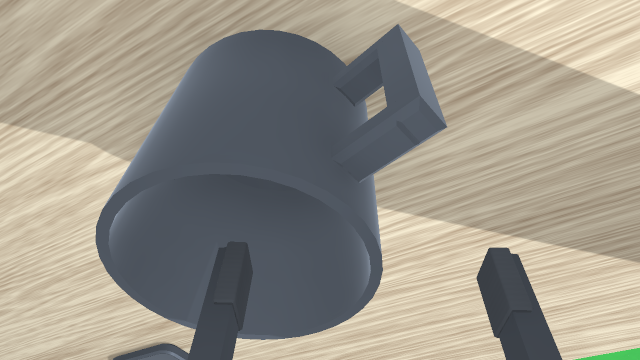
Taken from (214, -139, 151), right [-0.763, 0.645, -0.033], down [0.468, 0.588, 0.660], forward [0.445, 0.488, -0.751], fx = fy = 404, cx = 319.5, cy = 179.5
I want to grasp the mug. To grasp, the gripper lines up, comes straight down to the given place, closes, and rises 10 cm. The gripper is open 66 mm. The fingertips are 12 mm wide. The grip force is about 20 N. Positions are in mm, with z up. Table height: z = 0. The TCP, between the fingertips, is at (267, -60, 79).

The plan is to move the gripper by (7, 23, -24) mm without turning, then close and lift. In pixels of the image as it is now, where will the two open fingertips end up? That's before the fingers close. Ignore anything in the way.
(292, 243) and (473, 247)

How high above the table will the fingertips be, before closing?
55 mm

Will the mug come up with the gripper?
Yes.

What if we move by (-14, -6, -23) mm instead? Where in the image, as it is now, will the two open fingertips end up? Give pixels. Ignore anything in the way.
(280, 170) and (496, 174)

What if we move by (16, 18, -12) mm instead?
(262, 271) and (452, 276)
